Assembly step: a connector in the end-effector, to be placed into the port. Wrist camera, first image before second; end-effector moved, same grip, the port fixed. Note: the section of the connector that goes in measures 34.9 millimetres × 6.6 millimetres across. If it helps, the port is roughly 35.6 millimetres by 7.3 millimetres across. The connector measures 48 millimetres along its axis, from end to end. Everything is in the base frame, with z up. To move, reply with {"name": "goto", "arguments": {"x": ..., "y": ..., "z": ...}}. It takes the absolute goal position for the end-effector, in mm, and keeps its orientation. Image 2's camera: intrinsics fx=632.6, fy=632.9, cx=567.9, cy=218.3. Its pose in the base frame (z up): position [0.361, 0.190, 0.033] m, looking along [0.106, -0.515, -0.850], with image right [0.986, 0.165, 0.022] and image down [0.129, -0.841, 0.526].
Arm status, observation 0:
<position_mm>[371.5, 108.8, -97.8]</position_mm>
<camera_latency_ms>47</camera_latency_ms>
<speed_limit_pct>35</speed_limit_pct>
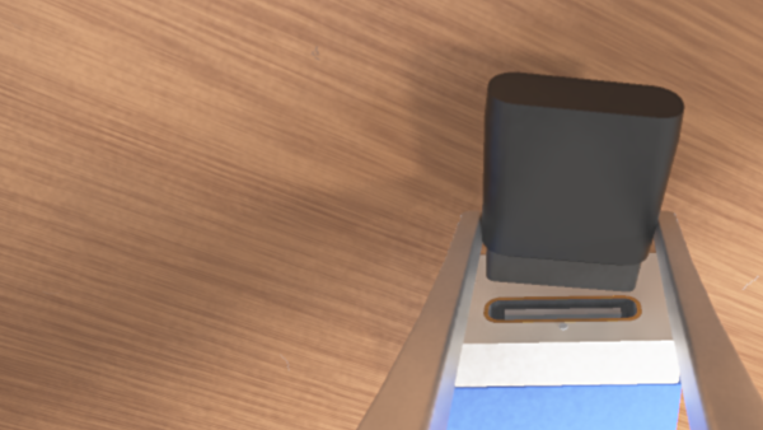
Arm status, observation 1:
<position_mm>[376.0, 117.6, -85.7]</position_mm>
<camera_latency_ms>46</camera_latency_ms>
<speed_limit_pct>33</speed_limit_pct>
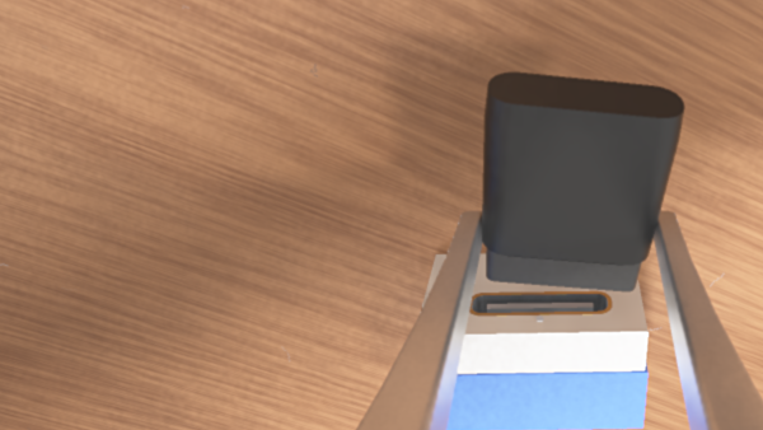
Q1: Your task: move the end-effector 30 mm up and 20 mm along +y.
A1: {"name": "goto", "arguments": {"x": 376.0, "y": 137.6, "z": -55.7}}
